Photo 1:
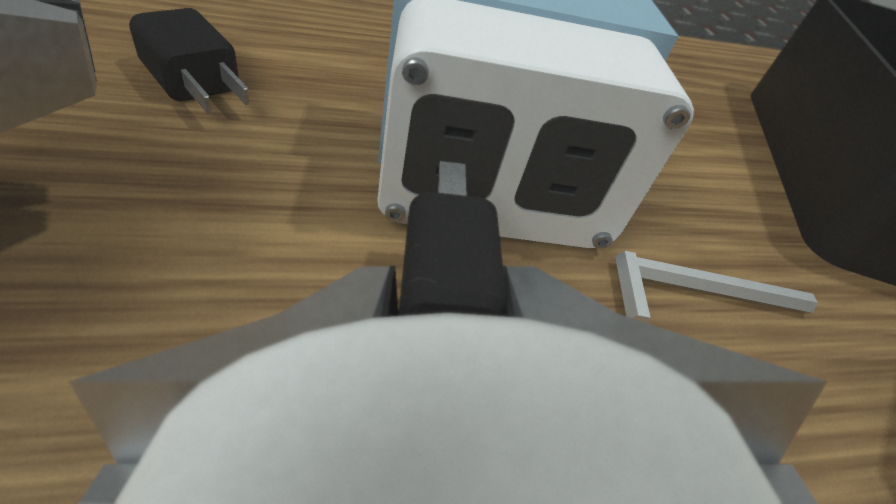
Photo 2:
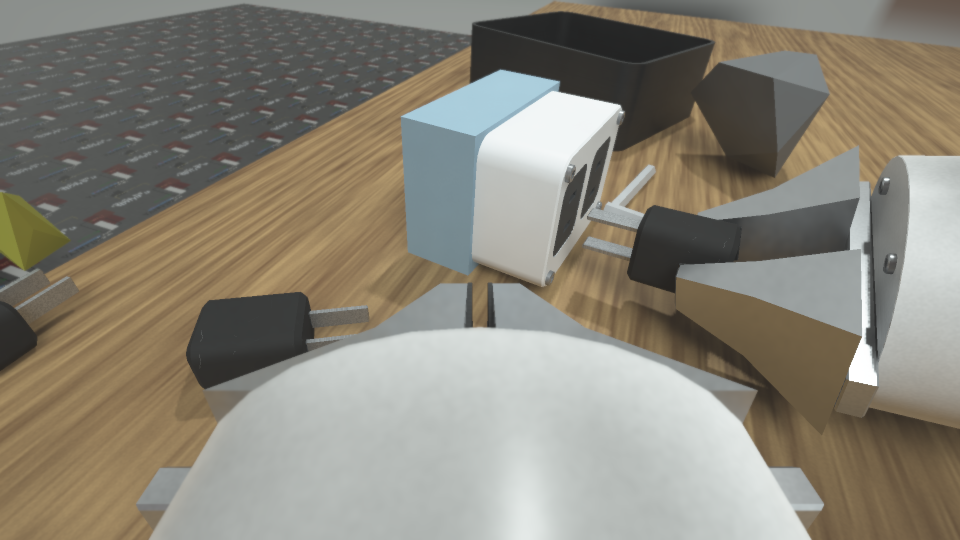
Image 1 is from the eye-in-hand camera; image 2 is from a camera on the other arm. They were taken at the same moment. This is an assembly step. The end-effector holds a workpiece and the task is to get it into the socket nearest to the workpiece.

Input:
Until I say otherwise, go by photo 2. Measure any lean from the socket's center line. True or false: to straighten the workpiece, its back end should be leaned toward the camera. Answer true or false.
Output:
false

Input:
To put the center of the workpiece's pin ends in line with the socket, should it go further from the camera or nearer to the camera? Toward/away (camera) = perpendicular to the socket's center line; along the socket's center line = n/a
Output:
Nearer

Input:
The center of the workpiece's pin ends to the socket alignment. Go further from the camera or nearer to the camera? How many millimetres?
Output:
Nearer, 1.3 mm

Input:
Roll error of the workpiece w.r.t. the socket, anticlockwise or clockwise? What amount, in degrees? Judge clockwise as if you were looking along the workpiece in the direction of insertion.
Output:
Anticlockwise, 2.7 deg

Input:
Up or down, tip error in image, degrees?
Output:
Down 2.3°

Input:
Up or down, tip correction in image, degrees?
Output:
Up 2.3°

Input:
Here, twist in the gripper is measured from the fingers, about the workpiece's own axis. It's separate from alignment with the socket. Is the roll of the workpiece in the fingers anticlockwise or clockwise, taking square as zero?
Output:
Clockwise
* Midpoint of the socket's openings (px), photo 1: (455, 154)
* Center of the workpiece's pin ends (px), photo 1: (448, 184)
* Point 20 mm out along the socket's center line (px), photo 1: (456, 205)
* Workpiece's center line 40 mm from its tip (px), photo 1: (448, 304)
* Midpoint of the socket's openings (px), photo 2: (570, 211)
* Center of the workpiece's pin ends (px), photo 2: (587, 227)
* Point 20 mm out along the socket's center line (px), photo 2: (622, 227)
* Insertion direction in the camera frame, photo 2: [-0.88, -0.33, 0.35]
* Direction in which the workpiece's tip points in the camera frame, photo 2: [-0.87, -0.30, 0.39]
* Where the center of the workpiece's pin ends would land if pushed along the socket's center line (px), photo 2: (567, 221)
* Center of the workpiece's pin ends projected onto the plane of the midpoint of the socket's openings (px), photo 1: (448, 166)
